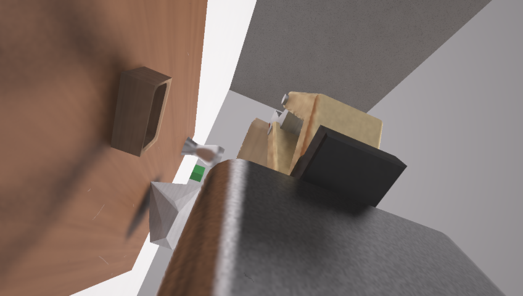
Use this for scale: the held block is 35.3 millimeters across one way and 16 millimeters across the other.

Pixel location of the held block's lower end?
(242, 145)
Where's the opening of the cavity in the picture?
(156, 116)
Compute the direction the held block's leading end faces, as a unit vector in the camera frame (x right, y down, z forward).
[-0.90, -0.43, 0.01]
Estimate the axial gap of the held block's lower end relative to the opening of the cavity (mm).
50.8 mm
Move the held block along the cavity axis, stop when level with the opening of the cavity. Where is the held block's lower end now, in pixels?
(158, 113)
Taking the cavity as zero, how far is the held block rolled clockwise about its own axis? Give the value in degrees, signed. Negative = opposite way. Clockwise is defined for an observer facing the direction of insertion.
2
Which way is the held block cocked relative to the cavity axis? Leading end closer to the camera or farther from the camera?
Farther
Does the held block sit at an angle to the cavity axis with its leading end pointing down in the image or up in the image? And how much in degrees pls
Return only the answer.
Up, 5°
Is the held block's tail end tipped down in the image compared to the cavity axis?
Yes
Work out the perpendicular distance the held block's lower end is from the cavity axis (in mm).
2.5 mm
